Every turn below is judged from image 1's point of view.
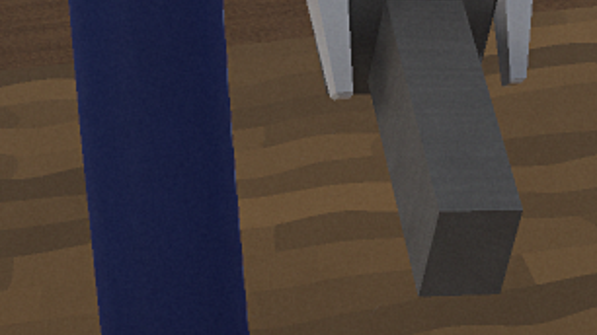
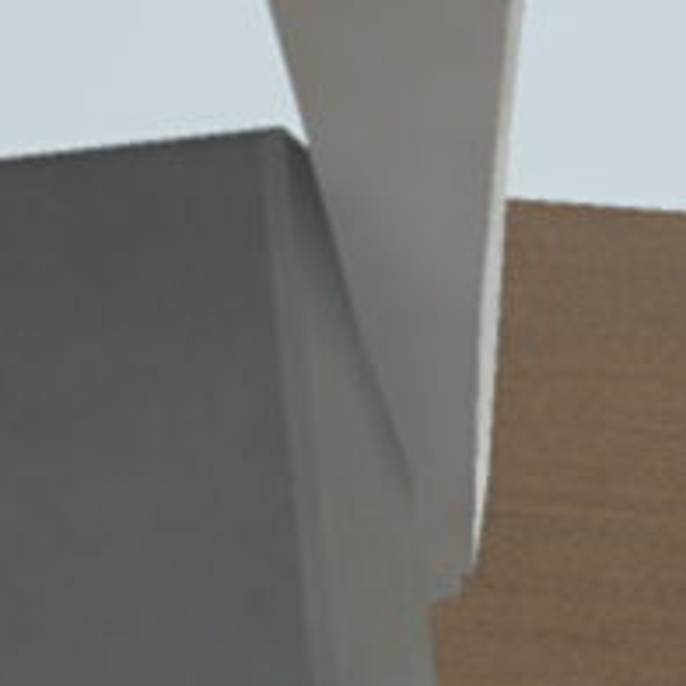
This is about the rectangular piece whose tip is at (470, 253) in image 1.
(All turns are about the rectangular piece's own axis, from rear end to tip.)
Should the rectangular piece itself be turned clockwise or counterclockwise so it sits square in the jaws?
Counterclockwise
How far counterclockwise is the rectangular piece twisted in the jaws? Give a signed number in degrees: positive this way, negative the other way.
-6
